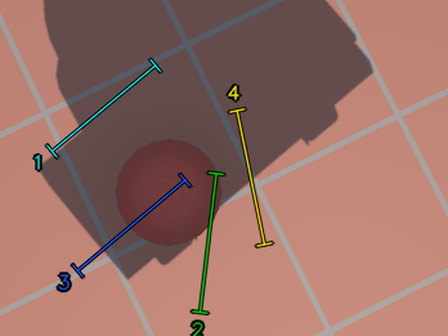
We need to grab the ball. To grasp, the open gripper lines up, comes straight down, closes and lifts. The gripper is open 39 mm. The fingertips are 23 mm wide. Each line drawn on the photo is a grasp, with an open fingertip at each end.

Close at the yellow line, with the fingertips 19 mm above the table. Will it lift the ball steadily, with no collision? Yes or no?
No
